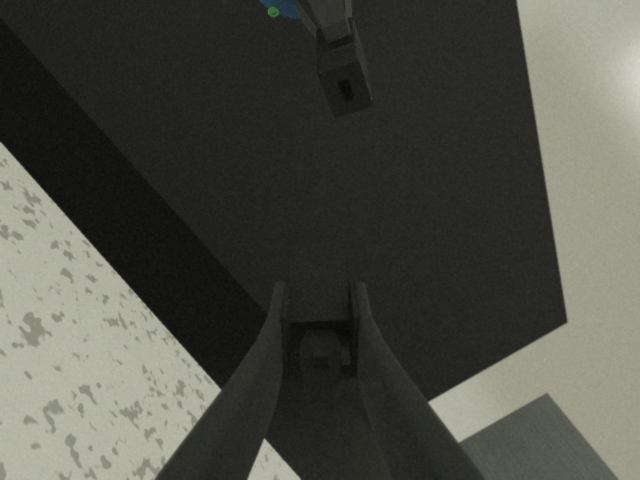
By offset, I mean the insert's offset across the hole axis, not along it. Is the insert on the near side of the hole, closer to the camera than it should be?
No
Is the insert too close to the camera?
No.
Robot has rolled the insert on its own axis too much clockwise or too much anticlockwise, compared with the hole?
clockwise
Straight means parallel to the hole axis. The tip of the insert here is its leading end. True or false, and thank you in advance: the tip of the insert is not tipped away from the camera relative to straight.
False
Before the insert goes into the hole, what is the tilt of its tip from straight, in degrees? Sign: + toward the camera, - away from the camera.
-3.1°
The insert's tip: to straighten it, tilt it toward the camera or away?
Toward, by 3.1°.
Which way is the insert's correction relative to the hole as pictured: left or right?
Right
